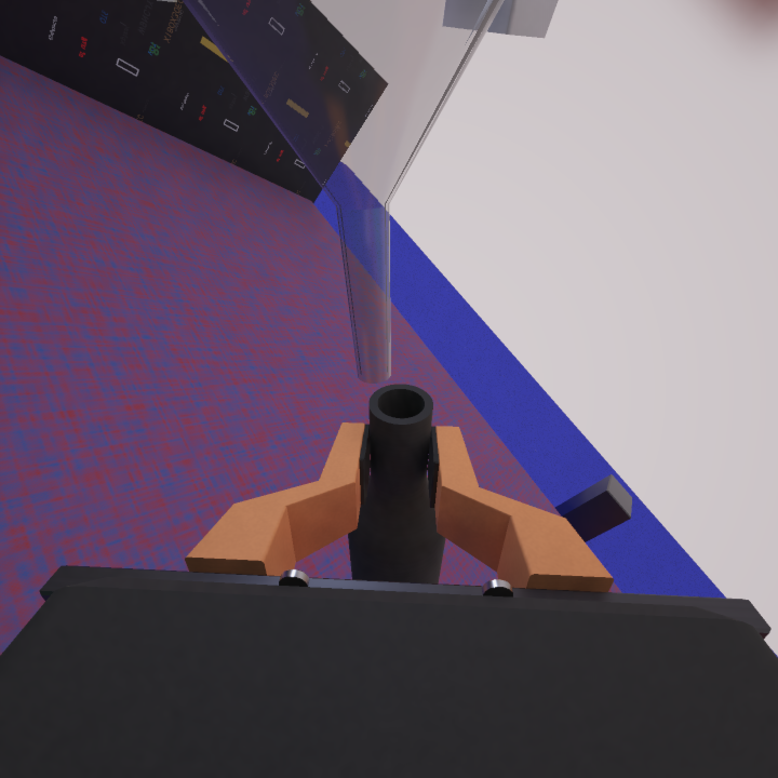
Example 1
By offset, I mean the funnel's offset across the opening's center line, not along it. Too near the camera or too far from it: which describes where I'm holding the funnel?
Too near the camera.
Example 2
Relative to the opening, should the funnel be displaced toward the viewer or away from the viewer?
Away from the viewer
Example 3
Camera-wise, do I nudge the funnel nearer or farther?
farther
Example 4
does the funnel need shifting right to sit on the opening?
yes
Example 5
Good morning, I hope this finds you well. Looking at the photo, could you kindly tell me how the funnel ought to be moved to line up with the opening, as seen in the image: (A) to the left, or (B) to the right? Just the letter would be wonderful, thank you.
B
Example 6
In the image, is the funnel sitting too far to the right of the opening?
No
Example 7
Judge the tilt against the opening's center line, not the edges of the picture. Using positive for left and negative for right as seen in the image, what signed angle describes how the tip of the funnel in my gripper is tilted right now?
-2.5°
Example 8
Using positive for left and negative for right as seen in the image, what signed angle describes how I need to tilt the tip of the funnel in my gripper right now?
2.5°
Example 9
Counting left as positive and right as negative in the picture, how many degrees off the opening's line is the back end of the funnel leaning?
2.5°
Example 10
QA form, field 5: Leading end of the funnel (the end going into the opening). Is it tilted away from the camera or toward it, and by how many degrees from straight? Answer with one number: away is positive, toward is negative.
-2.2°
